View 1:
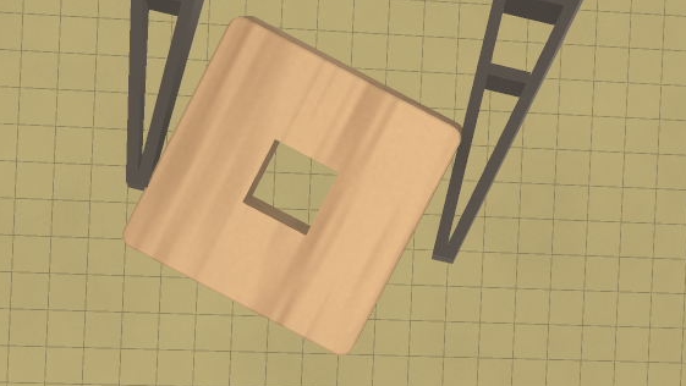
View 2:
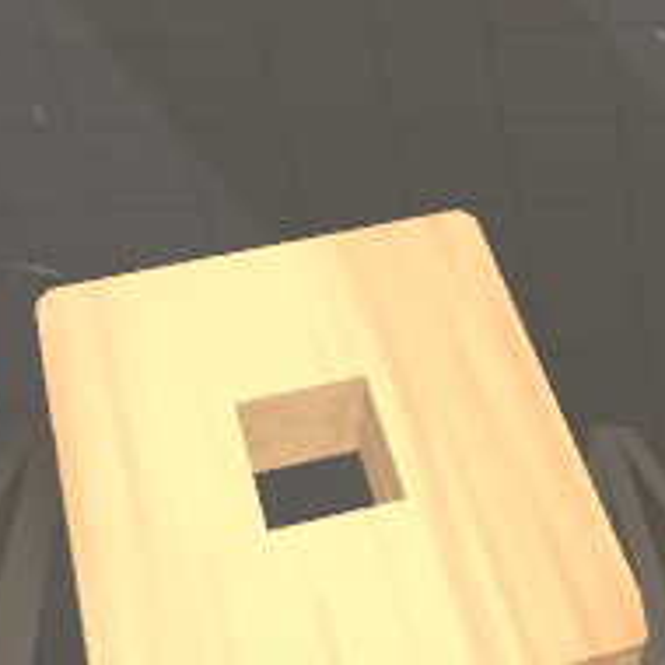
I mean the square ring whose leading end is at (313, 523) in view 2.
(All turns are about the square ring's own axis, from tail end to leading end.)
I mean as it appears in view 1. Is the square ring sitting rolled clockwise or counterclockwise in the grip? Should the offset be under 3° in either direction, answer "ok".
Clockwise
